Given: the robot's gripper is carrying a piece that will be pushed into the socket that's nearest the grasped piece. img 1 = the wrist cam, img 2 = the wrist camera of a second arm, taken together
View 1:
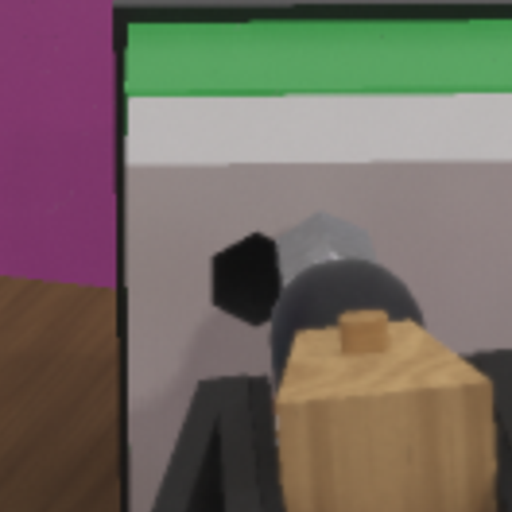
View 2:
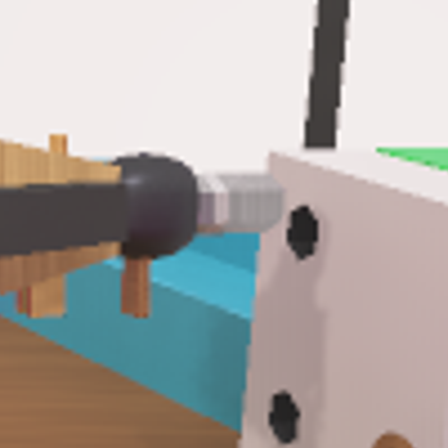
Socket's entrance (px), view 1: (256, 279)
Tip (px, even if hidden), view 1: (323, 257)
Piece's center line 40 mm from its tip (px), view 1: (376, 472)
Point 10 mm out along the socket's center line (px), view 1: (262, 320)
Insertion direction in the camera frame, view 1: [-0.06, -0.22, 0.97]
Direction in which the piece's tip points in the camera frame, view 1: [-0.07, -0.24, 0.97]
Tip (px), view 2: (269, 202)
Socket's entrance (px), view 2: (302, 232)
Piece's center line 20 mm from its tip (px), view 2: (162, 205)
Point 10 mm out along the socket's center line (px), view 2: (253, 234)
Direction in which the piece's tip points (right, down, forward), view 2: [0.81, -0.02, 0.59]
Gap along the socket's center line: 11.0 mm
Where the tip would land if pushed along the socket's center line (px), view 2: (324, 201)
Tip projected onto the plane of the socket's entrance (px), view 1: (313, 216)
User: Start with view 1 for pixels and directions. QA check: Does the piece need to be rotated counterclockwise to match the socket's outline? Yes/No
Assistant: No
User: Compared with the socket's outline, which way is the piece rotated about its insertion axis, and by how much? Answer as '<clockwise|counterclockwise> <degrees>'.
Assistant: counterclockwise 5
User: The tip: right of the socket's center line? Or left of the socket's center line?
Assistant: Right
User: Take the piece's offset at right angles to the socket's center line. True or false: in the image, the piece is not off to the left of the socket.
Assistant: True
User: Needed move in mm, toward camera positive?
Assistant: -5.4 mm
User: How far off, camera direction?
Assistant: 5.4 mm too close to the camera.
